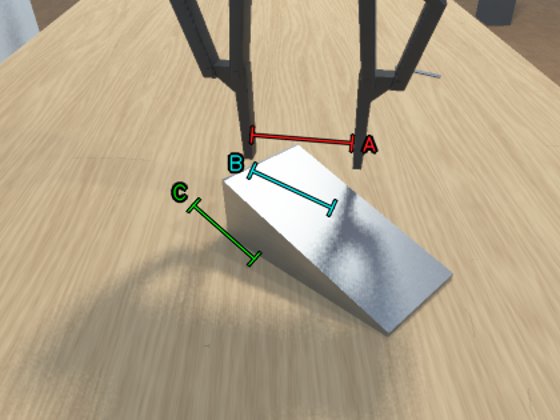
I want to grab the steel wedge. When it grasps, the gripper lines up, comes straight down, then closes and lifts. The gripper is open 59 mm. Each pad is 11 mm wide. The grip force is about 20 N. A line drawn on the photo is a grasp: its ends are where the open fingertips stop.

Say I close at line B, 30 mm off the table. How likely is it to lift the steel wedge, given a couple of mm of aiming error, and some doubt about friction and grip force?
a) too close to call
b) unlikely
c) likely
b
